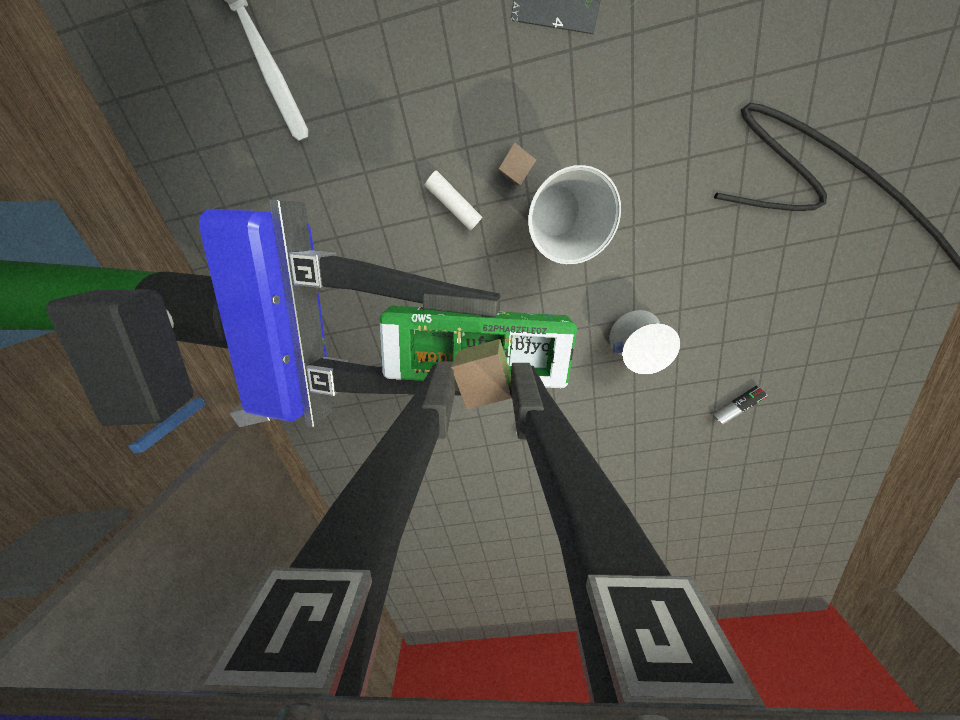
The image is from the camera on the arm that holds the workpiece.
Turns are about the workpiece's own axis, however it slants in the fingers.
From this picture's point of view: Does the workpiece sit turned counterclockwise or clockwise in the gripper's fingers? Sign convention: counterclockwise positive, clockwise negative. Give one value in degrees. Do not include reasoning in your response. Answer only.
18

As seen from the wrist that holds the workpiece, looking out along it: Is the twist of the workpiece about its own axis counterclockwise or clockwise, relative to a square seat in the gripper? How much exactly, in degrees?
counterclockwise, 18°

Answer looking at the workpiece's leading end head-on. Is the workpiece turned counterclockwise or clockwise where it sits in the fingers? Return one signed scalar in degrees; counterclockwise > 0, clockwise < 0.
-18

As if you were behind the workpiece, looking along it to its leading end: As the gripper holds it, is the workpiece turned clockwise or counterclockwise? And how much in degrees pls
counterclockwise, 18°
